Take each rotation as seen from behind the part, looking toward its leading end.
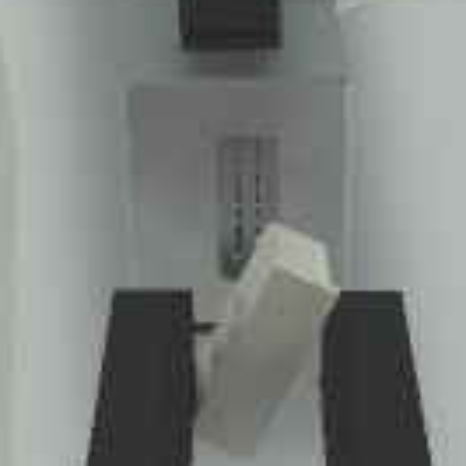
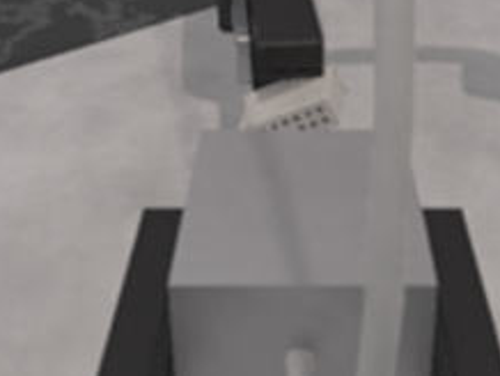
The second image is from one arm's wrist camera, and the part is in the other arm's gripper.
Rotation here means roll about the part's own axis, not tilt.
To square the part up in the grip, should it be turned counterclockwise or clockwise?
counterclockwise
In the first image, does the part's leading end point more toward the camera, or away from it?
away
